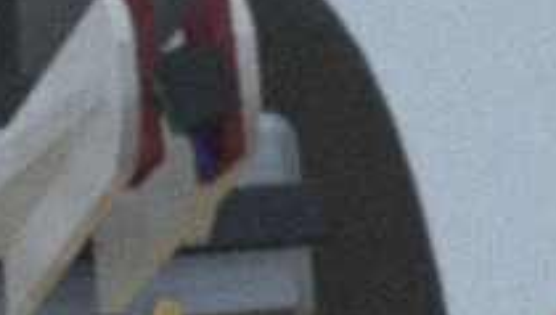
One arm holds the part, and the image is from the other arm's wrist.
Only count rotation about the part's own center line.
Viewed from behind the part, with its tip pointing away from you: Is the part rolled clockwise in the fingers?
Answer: yes
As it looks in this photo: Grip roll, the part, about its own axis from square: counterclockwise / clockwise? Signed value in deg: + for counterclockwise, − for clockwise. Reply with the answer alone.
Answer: 21
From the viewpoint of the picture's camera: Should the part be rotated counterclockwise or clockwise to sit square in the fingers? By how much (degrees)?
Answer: 21° clockwise
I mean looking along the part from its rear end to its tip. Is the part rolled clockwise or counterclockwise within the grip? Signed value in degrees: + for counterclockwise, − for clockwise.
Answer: -21
